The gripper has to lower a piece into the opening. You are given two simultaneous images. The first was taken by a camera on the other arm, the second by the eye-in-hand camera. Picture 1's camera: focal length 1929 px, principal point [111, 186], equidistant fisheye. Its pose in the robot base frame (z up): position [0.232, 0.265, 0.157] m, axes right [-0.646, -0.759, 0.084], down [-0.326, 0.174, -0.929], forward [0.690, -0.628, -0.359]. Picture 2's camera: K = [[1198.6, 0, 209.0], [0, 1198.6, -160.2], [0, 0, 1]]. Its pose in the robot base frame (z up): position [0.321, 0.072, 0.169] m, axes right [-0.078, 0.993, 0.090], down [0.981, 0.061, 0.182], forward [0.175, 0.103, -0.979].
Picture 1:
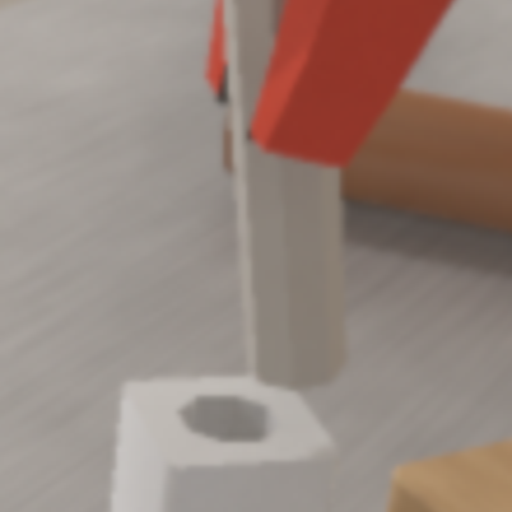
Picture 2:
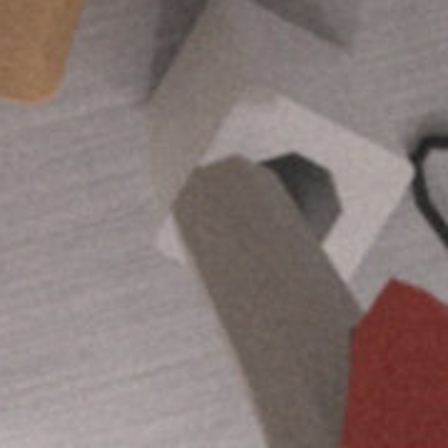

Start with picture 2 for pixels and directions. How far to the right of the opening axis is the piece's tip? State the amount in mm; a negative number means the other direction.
-7
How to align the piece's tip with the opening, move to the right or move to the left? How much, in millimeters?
7 mm right
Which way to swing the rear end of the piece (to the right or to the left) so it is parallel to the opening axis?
left
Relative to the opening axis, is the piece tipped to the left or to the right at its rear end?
right
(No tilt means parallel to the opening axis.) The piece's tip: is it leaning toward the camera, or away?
toward
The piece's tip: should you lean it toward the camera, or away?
away
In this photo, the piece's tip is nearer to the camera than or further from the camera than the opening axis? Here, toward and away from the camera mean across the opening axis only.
nearer
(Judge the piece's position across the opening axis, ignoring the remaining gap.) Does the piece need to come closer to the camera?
No.
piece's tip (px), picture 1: [296, 364]
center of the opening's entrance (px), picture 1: [229, 418]
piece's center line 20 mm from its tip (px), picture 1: [290, 231]
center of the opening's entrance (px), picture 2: [285, 206]
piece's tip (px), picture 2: [226, 208]
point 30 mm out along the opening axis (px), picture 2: [333, 358]
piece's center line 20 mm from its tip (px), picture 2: [284, 316]
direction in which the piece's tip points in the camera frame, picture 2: [-0.27, -0.24, 0.93]
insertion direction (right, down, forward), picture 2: [-0.09, -0.18, 0.98]
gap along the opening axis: 7 mm
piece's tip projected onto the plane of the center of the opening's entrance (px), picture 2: [220, 178]
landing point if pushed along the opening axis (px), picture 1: [289, 413]
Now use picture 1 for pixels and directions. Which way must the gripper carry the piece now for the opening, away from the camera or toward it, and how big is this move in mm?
Toward the camera, 4 mm.
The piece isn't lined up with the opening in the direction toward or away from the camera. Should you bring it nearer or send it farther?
Nearer
